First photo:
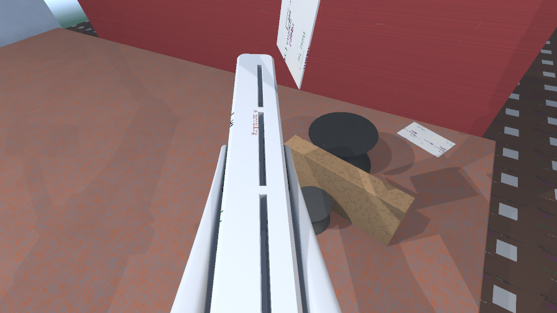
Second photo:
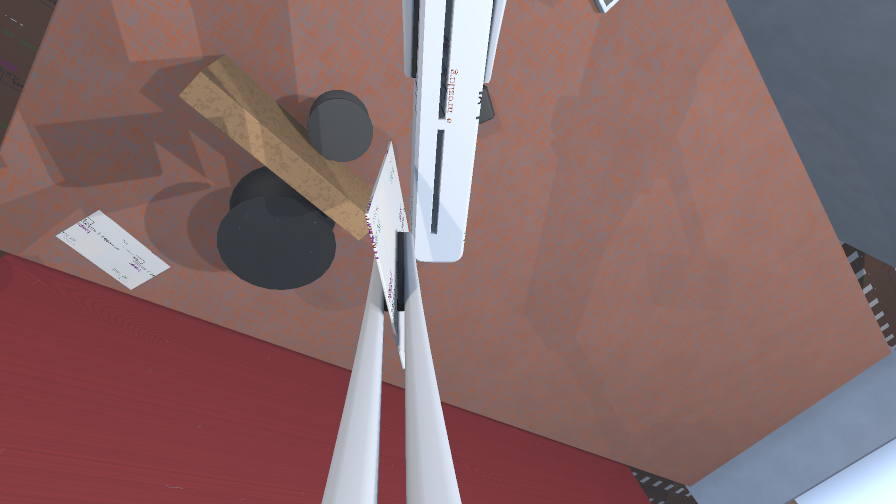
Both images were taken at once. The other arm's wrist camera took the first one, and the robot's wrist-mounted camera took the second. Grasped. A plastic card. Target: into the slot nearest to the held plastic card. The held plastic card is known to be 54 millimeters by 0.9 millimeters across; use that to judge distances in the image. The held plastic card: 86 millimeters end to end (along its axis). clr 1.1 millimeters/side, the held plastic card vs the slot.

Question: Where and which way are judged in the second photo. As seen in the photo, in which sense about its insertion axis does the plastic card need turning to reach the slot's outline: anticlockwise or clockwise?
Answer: clockwise
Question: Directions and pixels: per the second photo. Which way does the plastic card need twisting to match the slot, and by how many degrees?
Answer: Clockwise, 12°
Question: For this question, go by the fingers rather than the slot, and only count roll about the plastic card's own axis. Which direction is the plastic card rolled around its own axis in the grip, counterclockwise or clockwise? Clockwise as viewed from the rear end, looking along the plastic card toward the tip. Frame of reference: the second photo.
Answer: counterclockwise
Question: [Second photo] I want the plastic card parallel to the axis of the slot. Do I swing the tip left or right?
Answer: left
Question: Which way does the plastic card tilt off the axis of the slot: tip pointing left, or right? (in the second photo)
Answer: right
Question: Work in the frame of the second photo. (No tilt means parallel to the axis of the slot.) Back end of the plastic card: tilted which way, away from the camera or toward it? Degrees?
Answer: Toward the camera, 5°
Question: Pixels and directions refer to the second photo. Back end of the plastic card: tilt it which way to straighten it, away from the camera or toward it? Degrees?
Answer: Away from the camera, 5°
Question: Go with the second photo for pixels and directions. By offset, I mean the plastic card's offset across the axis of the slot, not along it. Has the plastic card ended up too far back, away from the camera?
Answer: No
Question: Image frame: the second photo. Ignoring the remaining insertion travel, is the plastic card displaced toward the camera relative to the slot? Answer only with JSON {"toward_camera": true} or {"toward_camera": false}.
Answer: {"toward_camera": true}
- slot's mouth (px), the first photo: [260, 83]
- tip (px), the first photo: [287, 64]
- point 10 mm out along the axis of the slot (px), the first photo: [260, 69]
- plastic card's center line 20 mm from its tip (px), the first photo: [292, 34]
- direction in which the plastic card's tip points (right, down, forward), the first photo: [-0.12, 0.62, 0.77]
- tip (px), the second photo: [401, 198]
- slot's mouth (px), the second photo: [436, 185]
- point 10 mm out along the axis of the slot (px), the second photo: [438, 193]
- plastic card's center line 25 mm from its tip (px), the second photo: [398, 218]
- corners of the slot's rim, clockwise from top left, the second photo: [437, 130], [444, 130], [436, 234], [430, 234]
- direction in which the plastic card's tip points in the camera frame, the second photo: [-0.05, -0.47, 0.88]
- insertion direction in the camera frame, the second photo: [-0.10, -0.54, 0.83]
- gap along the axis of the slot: 13.2 mm
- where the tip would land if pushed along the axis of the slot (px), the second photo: [401, 187]
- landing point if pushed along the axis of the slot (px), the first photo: [285, 82]
